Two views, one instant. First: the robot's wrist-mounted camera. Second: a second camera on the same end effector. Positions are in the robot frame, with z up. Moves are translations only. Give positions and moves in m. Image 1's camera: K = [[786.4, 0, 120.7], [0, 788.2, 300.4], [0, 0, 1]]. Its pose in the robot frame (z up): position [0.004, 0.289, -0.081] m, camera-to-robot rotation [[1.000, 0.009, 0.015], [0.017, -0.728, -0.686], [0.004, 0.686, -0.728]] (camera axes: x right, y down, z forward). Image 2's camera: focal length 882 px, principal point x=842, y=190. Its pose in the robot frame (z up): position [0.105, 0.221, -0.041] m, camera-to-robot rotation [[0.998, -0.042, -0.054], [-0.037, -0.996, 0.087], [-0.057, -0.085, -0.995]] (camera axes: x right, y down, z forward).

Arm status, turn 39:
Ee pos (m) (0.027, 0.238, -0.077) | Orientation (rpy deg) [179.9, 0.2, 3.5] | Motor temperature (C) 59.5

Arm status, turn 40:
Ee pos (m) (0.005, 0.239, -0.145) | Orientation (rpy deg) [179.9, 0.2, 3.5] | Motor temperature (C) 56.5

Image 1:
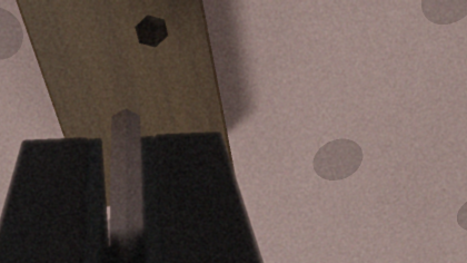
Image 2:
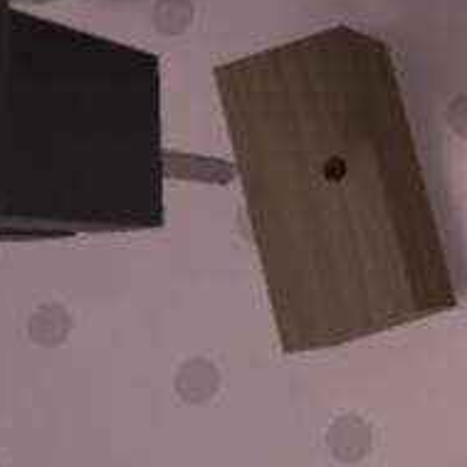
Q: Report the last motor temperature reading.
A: 56.5 C
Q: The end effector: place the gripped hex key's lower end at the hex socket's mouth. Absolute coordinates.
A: (0.009, 0.242, -0.165)
